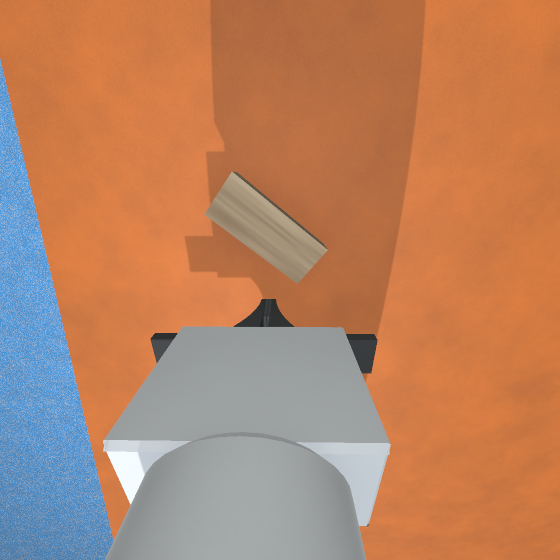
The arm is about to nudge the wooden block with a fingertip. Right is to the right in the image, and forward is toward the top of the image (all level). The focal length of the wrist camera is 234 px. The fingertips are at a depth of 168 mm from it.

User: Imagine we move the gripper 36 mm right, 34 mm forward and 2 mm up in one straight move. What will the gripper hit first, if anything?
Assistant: The wooden block

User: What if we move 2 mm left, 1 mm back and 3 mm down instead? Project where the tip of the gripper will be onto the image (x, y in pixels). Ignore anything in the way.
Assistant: (267, 307)

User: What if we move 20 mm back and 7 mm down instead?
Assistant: (270, 327)
